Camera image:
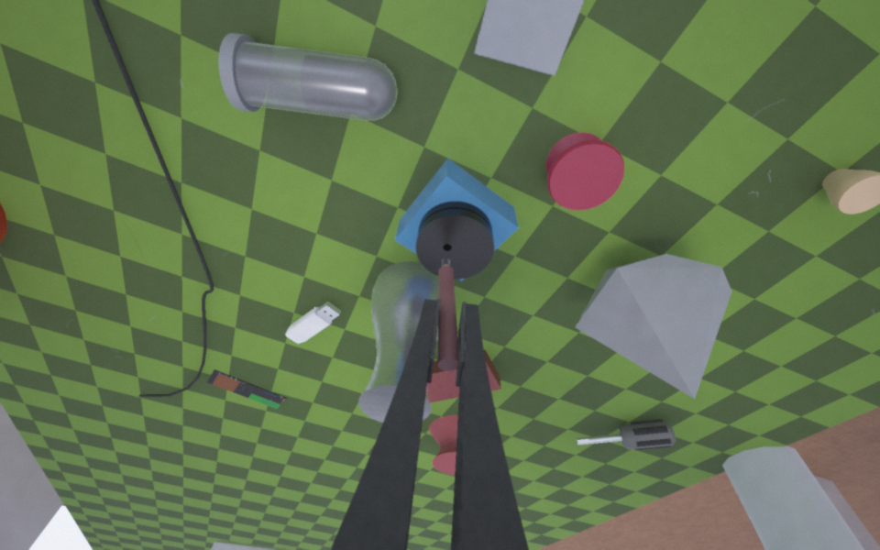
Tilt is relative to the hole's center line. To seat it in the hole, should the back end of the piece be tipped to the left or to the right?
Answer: left
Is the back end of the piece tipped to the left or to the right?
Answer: right
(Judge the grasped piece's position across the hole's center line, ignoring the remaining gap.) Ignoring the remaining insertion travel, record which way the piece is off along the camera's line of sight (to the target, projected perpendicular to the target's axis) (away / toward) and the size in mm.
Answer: Away, 2 mm
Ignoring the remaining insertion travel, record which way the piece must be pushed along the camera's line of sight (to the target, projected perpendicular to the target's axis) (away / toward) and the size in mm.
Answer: Toward, 2 mm
